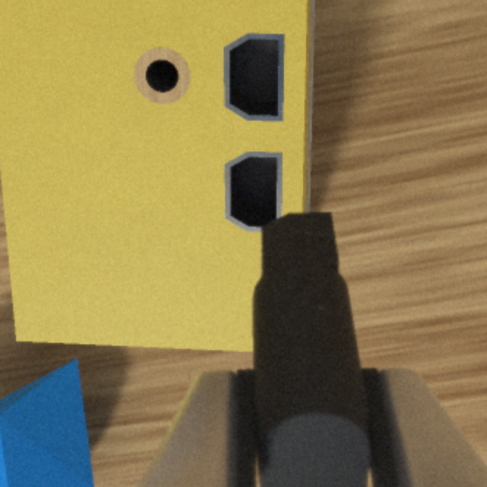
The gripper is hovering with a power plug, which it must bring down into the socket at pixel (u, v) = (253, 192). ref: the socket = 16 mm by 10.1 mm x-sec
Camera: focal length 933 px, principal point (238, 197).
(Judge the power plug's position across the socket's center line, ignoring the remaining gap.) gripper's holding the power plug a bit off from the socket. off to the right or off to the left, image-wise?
to the right

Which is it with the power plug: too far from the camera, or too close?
Too close to the camera, 15.4 mm.

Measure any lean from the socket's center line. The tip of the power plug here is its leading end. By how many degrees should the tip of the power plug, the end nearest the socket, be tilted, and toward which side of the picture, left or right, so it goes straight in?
7° to the right

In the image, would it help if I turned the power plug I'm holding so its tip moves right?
Yes

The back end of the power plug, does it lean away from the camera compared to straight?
Yes

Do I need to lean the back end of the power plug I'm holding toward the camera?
Yes.

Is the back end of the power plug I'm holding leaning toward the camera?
No.
